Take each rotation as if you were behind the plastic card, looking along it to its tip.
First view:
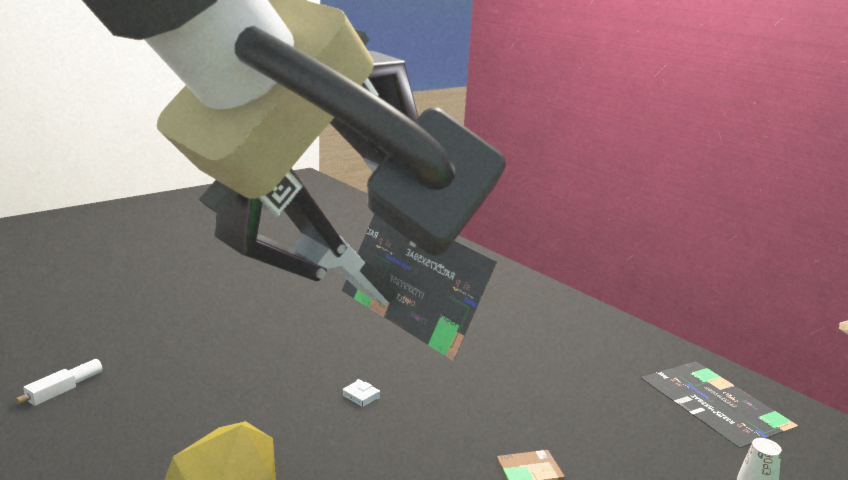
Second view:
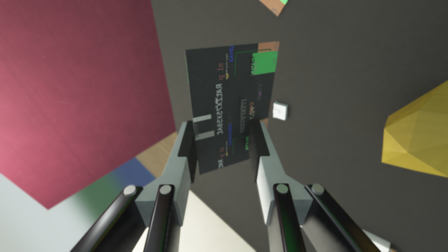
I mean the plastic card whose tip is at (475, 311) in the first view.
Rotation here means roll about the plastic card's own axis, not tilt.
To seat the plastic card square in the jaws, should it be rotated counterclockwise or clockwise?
Counterclockwise
